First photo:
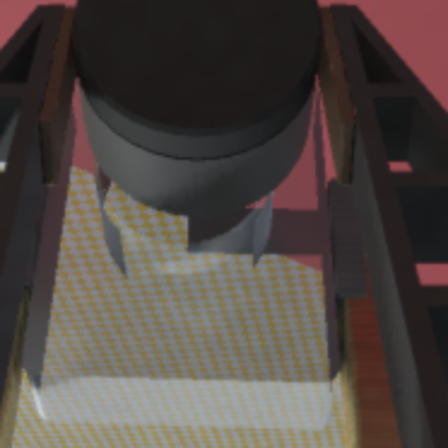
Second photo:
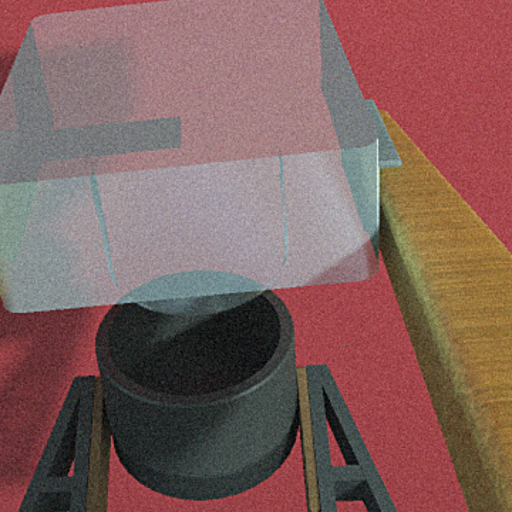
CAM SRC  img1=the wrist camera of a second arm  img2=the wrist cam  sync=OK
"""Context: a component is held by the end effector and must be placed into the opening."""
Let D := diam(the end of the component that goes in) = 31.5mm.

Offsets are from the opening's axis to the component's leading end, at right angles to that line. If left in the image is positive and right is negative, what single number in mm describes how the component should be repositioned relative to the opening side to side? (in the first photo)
-2 mm
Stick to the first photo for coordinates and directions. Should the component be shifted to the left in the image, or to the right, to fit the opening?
It should be shifted to the right.
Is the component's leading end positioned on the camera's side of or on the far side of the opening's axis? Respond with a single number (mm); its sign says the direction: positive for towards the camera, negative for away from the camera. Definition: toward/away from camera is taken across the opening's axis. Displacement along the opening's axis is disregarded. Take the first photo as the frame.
0
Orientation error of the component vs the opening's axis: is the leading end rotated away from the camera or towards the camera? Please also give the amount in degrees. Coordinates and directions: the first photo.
away, 2°
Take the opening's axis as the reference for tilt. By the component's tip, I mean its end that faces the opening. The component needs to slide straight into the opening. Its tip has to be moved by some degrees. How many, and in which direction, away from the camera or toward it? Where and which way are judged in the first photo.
2 degrees, toward the camera.
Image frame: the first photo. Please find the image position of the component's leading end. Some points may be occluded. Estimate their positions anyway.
(184, 158)
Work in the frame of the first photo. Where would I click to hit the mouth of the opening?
(197, 105)
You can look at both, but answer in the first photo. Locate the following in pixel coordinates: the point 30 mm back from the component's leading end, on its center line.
(188, 241)
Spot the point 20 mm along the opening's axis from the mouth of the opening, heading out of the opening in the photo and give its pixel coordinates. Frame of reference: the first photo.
(197, 167)
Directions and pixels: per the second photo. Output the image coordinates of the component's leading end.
(198, 256)
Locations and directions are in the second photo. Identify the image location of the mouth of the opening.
(193, 330)
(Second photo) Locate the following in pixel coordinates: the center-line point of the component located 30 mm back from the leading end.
(177, 105)
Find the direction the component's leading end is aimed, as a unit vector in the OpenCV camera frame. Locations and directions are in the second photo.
[0.12, 0.86, 0.50]
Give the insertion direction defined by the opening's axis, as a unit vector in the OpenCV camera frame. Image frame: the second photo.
[0.10, 0.87, 0.48]
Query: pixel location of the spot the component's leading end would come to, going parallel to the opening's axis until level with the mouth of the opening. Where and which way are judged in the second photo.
(206, 330)
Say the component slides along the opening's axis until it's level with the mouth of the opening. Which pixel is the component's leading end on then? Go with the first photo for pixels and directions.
(183, 106)
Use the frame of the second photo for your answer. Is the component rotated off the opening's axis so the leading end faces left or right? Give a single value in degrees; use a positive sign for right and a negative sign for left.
1
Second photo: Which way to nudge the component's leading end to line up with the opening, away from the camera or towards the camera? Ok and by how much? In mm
0 mm
